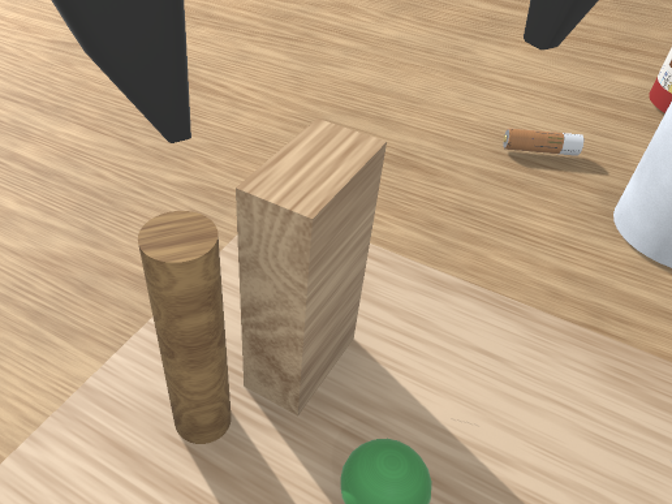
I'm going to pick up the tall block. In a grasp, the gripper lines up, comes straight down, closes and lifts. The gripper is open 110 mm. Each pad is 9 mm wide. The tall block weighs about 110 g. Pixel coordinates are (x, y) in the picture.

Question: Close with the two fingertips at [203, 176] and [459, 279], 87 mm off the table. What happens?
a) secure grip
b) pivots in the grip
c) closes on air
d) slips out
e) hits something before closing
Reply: a
